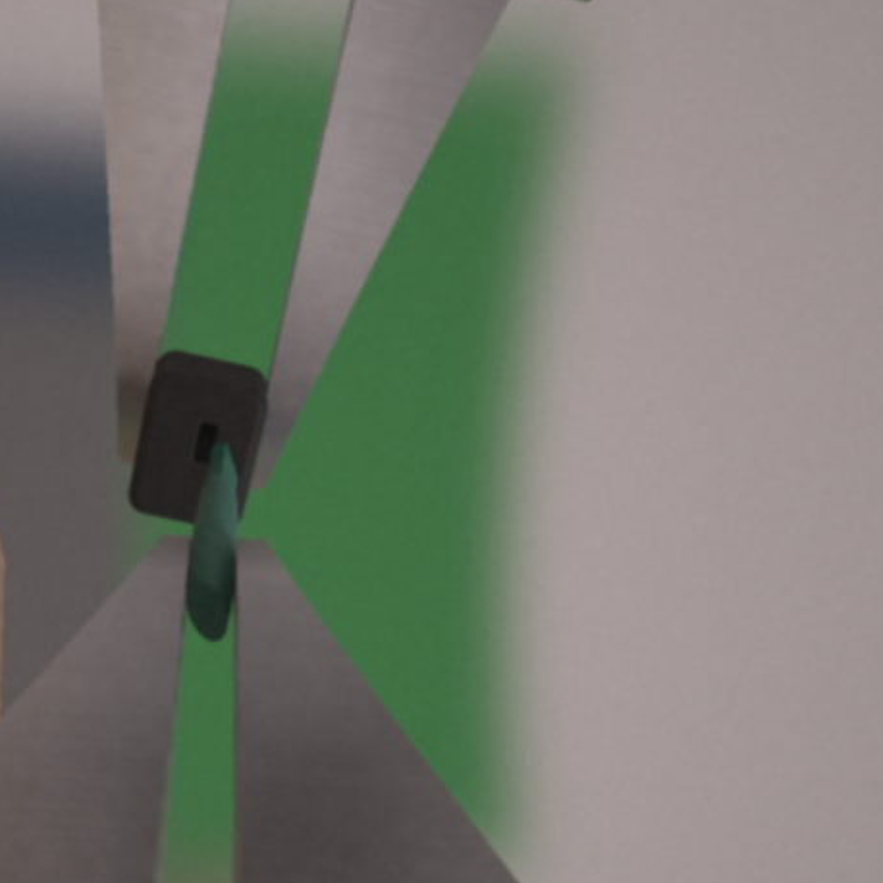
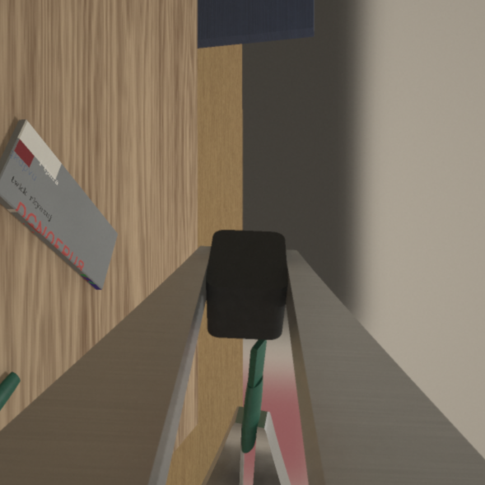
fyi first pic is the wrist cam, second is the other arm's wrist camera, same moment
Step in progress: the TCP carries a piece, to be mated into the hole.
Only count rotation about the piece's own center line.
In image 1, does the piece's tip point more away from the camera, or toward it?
Away
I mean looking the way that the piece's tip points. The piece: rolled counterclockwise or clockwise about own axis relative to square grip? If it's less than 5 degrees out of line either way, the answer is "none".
Counterclockwise
